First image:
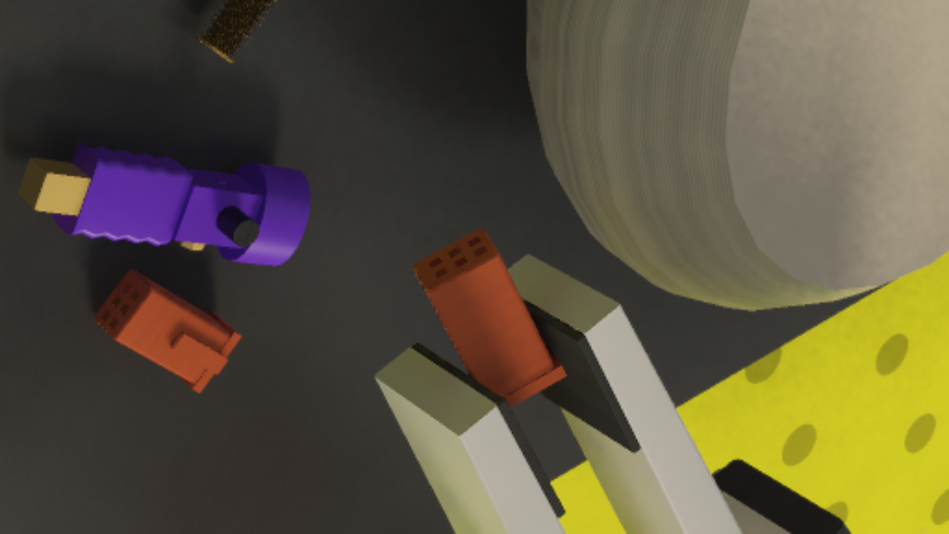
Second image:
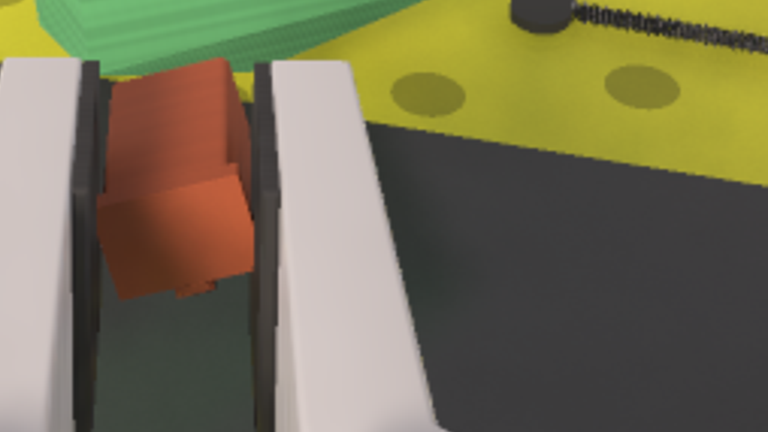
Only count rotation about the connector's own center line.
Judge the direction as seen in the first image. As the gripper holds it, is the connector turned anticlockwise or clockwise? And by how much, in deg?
16° clockwise

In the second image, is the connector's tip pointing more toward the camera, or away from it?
away

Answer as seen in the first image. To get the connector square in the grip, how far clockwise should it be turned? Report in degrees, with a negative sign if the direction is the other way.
-16
